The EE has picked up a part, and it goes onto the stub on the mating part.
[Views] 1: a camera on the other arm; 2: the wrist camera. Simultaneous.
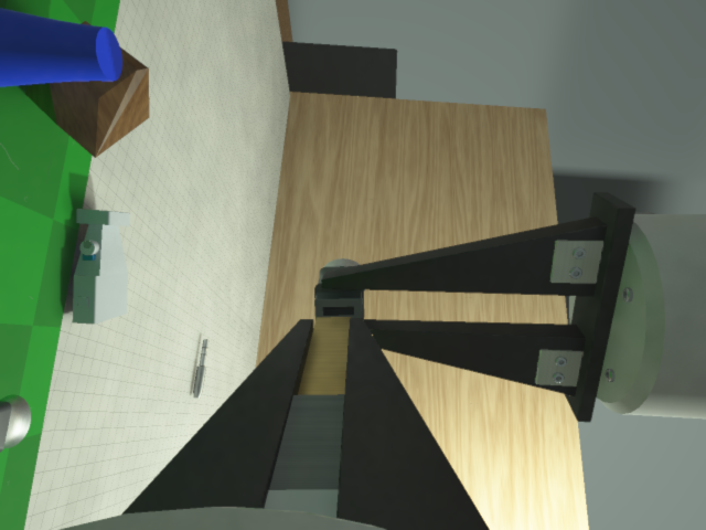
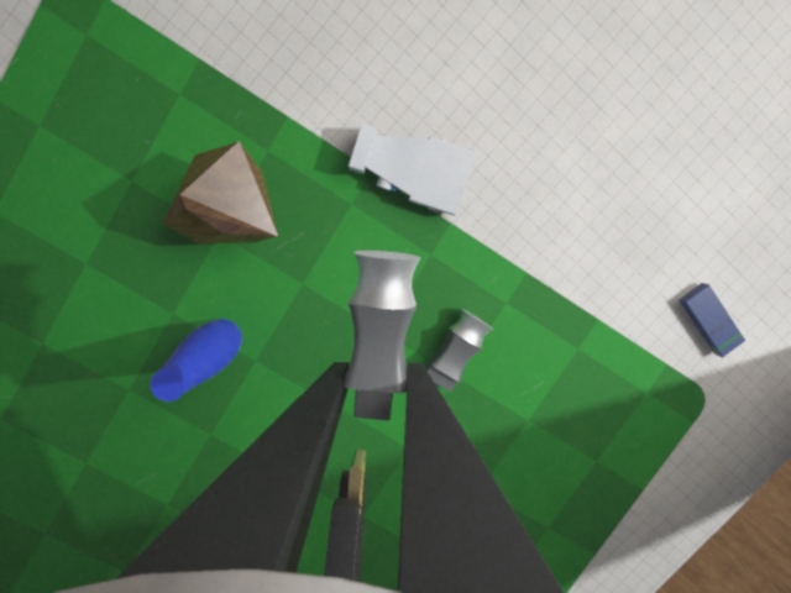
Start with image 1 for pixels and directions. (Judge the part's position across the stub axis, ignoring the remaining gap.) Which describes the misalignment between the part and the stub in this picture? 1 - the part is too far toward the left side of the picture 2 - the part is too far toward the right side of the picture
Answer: 2
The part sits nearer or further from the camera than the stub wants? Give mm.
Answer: Further, 3.4 mm.
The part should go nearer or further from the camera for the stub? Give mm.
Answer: Nearer, 3.4 mm.
